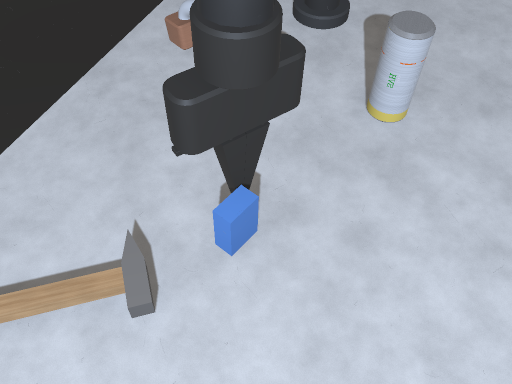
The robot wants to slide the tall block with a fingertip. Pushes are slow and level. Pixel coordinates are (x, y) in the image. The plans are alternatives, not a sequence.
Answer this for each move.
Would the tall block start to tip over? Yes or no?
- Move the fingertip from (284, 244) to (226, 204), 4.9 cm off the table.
Yes
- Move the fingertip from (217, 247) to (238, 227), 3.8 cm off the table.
No
